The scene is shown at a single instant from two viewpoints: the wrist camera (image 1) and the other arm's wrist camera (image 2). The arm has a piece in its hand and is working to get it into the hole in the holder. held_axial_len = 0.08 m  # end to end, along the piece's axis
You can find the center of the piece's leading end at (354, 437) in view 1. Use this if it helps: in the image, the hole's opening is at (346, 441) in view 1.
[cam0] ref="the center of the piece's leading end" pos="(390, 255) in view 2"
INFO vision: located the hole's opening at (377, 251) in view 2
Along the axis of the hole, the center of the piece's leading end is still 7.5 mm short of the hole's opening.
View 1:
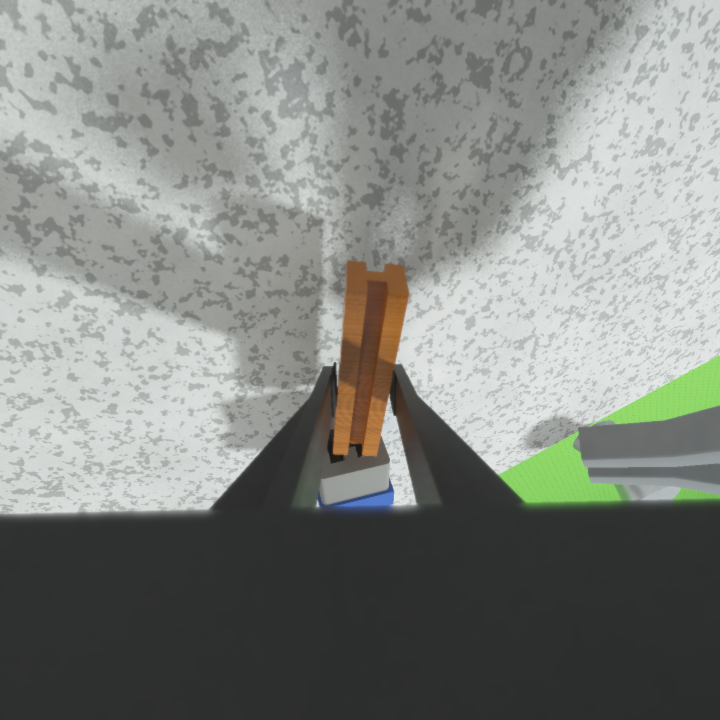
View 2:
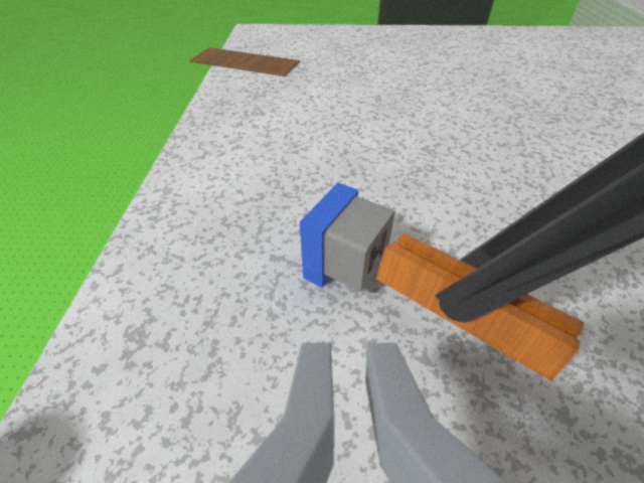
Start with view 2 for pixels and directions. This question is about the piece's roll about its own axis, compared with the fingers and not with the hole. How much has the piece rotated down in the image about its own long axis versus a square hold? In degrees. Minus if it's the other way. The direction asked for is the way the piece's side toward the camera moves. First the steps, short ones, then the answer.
Across its tip, its midline runs from (385, 270) to (395, 239)
Square in the fingers, that would run from (385, 270) to (395, 239)
So it's rolled about 0°
Final answer: 0
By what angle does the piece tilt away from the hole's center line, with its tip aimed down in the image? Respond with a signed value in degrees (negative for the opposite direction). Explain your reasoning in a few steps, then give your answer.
Tip at (390, 255)
50 mm back along its center line: (492, 310)
If it were straight, that would be at (496, 301)
The difference has a component of 9.9 px down in the image
At about 2.34 px/mm, that's 9.9 / 2.34 = 4.2 mm
Its rear end leans asin(4.2 / 50) = 5° that way, so its tip points up in the image
Final answer: -5
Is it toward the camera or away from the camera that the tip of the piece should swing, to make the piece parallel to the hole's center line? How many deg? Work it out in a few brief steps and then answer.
If it were straight, the piece would be seen about 79° from end-on
It's seen about 75° from end-on
Its rear end leans 79 - 75 = 4° toward the camera, so its tip points away from the camera
Final answer: Toward, 4°
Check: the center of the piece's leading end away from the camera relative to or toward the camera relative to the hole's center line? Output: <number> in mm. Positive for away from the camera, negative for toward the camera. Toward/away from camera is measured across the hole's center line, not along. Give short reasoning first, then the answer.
View 2: tip at (390, 255), hole at (377, 251)
View 1: tip at (354, 437), hole at (346, 441)
Let g be the gap along the axis, d the offset away from view 2's camera, and s the offset downward in view 2
s ≈ -0.7 mm
In view 2 it looks 6.2 mm out along the axis: 0.98 g + 0.22 d = 6.2
In view 1 it looks 3.6 mm across the axis (right is positive): -0.77 d + 0.63 s = 3.6
Solving: g = 7.5 mm, d = -5.2 mm
Final answer: -5.2
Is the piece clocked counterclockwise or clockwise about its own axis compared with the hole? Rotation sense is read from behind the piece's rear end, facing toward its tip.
Clockwise
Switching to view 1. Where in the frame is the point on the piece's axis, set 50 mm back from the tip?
(366, 350)
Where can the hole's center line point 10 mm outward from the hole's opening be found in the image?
(345, 428)
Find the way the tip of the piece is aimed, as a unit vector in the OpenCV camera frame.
[-0.09, 0.76, 0.64]
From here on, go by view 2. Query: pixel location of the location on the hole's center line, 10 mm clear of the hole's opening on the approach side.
(396, 259)
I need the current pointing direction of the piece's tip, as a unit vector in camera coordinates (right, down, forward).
[-0.78, -0.45, 0.43]
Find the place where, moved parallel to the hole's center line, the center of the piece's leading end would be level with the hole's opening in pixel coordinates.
(376, 249)
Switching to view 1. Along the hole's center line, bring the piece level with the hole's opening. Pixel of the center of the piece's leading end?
(355, 448)
